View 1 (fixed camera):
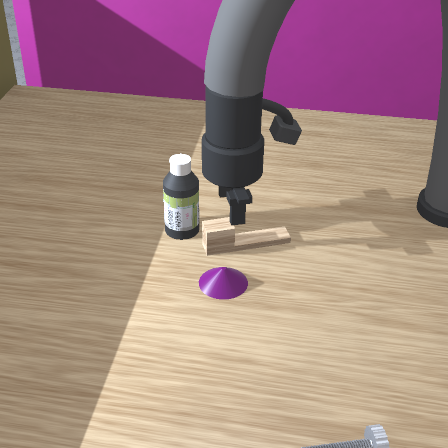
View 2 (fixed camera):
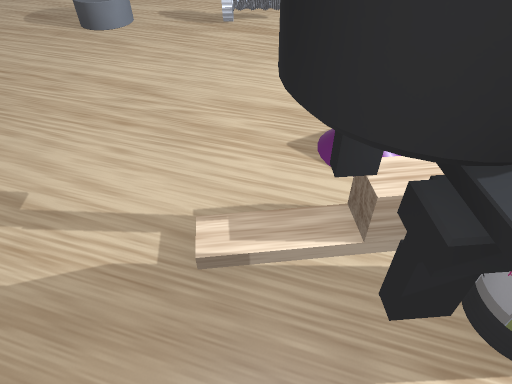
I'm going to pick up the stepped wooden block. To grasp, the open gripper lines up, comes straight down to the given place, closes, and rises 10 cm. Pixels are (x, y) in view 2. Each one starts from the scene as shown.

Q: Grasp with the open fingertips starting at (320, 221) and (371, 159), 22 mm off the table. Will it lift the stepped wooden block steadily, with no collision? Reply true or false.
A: false

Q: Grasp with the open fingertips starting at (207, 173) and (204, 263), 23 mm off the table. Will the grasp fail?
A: Yes.

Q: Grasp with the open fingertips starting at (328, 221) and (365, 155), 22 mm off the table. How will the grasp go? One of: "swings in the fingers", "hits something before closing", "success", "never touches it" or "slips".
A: slips

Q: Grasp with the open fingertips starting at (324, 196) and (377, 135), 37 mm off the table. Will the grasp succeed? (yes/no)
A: no

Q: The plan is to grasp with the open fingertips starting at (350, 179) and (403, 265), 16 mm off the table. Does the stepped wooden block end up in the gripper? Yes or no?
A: Yes

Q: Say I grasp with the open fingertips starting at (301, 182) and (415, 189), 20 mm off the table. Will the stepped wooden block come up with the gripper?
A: No

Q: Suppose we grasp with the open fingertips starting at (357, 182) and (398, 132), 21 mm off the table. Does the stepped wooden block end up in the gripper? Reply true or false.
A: false

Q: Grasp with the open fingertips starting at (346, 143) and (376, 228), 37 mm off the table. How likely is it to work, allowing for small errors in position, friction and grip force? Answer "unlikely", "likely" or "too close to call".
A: too close to call

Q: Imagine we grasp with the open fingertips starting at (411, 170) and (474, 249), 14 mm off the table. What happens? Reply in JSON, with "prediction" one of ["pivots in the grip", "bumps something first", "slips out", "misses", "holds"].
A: {"prediction": "bumps something first"}
